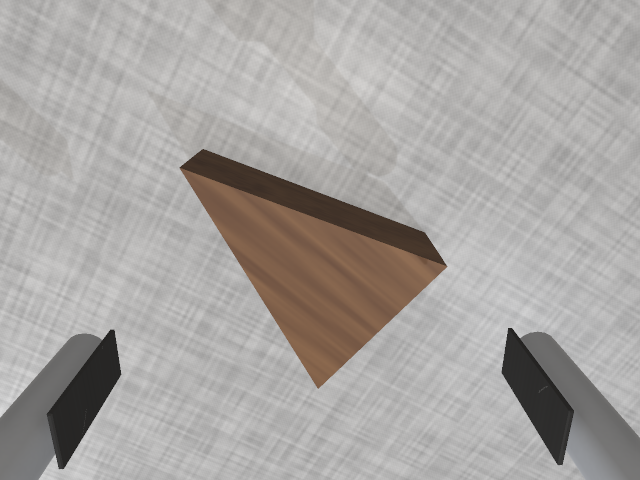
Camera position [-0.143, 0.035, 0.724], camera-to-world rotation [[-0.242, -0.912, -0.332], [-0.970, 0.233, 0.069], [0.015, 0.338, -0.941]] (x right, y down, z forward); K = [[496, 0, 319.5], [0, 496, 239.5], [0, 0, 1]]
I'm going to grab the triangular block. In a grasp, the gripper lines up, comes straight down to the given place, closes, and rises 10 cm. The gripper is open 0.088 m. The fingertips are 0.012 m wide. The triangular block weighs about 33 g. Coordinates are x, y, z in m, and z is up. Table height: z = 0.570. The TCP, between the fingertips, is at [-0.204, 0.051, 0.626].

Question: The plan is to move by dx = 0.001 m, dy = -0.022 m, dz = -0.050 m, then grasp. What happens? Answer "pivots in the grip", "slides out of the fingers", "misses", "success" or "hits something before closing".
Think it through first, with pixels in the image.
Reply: Open fingertips: [239, 247] and [513, 247]
Their height above the table: 0.006 m
Way in: clear.
The fingers overlap it by 0.023 m from their tips.
Width at the pads: 0.055 m
Once gripped, the pads press on it about 10° from head-on.
Weight: about 33 g
Center of mass: [317, 260], 0.008 m horizontally from the middle of where it's gripped
The pads can hold that.
Answer: success
